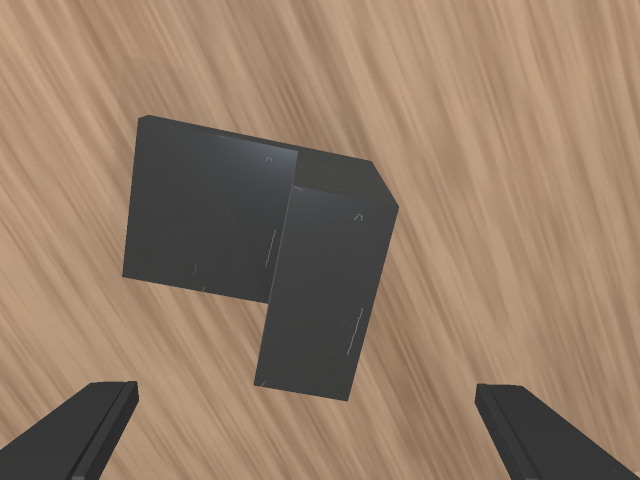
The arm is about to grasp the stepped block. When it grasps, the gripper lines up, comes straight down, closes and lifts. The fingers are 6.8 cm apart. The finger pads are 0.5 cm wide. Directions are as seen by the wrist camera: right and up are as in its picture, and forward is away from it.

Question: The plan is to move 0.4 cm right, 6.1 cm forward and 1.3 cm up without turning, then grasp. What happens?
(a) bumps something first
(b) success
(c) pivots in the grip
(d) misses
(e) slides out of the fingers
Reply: b

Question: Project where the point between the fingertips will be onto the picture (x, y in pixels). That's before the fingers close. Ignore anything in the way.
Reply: (325, 296)

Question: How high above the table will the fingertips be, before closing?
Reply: 1.9 cm
